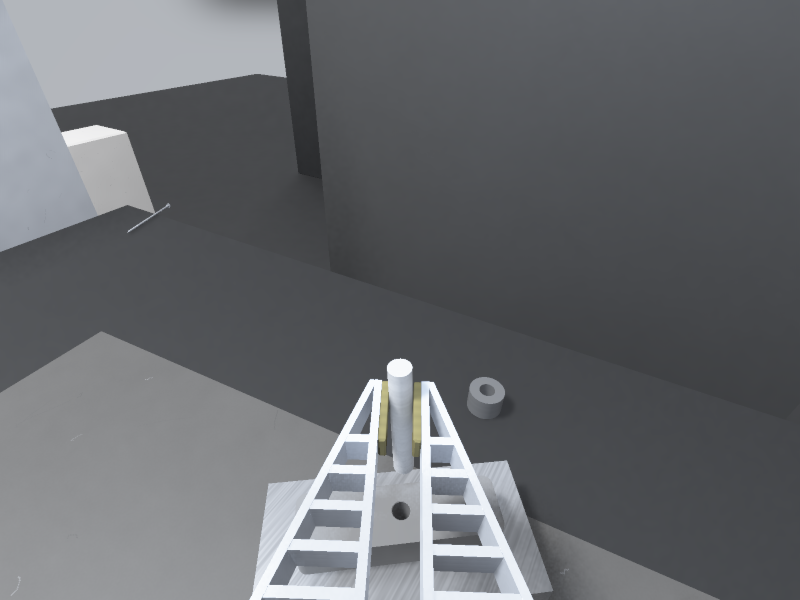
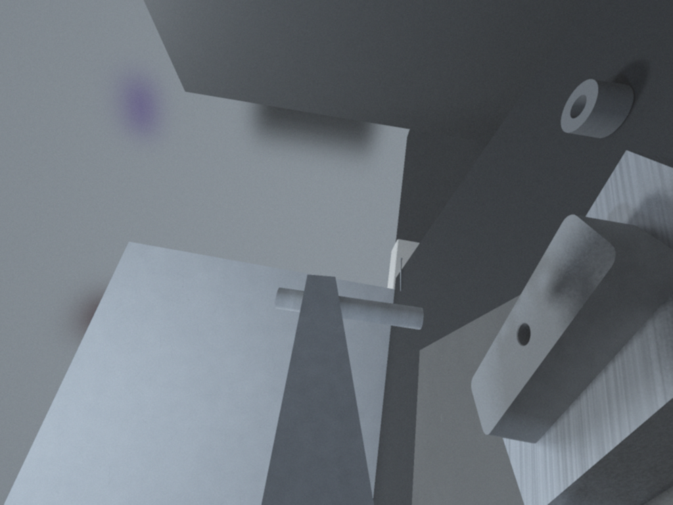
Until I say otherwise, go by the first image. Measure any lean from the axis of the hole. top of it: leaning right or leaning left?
left
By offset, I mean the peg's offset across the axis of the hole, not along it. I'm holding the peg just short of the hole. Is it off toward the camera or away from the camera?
It's off toward the camera.
